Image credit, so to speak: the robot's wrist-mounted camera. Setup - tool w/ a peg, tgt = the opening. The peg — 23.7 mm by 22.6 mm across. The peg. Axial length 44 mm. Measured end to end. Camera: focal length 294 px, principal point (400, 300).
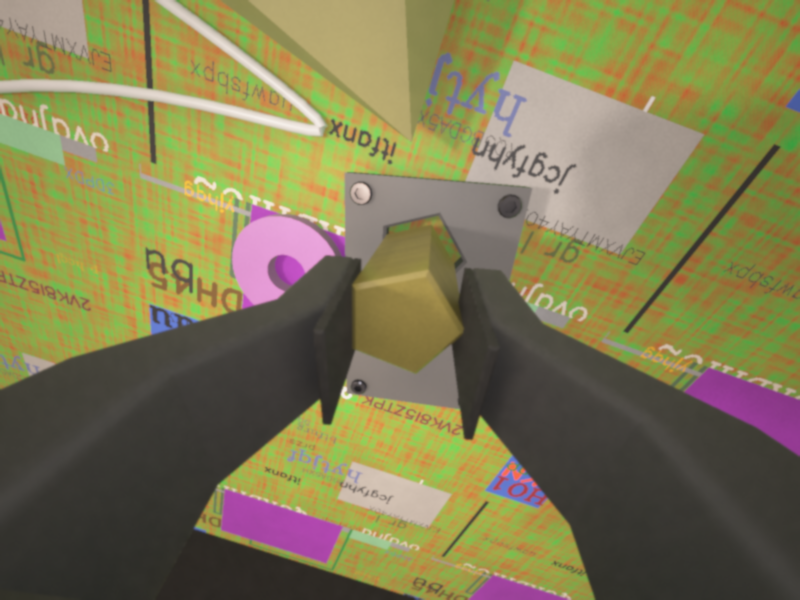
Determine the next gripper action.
It's lined up and straight, so guide it straight in.
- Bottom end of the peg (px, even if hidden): (416, 258)
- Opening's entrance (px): (419, 257)
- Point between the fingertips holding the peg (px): (409, 301)
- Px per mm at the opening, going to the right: 3.0
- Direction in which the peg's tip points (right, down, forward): [0.11, -0.42, 0.90]
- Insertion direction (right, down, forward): [0.11, -0.42, 0.90]
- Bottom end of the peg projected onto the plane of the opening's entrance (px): (416, 257)
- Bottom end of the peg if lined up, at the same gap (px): (419, 258)
